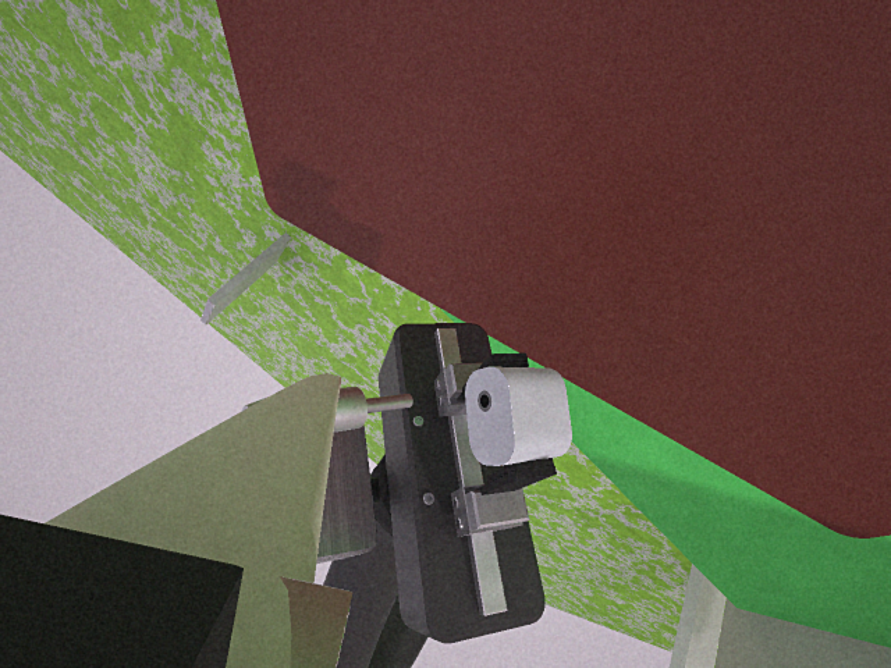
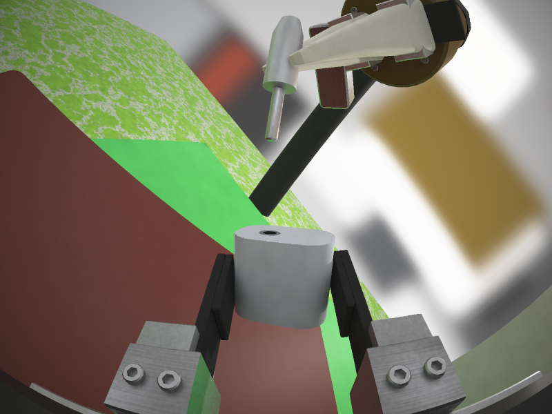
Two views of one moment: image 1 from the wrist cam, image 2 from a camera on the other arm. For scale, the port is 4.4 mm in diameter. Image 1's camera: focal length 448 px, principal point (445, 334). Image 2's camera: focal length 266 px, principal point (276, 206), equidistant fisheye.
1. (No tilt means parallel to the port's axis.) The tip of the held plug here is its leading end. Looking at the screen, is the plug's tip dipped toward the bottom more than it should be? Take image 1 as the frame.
No
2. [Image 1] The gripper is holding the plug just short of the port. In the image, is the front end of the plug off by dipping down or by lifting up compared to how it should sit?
up
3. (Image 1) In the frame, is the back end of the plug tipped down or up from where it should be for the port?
down
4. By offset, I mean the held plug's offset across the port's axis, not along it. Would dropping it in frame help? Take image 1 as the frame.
Yes
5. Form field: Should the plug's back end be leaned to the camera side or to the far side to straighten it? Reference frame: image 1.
The back end should be leaned 6° to the far side.
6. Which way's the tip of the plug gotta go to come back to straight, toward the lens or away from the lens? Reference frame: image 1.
Toward
